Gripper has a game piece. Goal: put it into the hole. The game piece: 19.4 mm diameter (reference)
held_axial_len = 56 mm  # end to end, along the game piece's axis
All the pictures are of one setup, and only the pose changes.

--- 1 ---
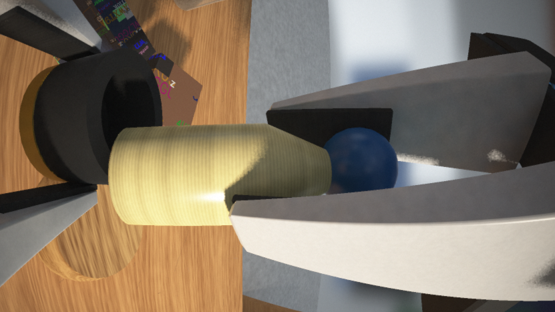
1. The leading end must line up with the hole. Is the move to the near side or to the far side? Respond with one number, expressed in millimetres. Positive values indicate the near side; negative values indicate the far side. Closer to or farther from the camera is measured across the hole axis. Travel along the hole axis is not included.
-5
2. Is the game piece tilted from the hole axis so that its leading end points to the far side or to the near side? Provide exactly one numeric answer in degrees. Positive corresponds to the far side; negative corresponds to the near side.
-11.2
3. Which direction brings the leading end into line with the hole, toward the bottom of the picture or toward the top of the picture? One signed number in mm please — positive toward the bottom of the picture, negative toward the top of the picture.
-13
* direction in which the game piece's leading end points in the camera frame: [-0.99, 0.03, -0.11]

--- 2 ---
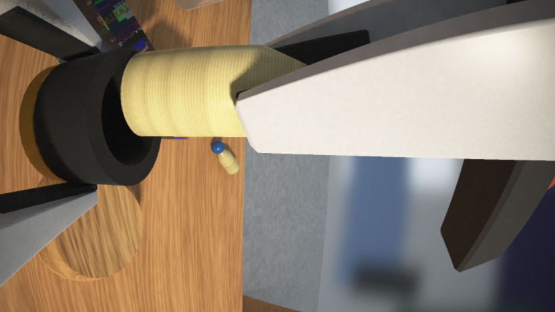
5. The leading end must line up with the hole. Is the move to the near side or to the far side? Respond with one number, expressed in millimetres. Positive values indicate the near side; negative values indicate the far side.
4
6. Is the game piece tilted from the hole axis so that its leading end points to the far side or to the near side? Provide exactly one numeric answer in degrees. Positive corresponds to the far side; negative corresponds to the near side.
-1.9
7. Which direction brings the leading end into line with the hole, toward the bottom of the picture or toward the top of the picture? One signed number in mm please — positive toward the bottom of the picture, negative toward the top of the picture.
5
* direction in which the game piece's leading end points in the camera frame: [-1.00, -0.02, 0.05]
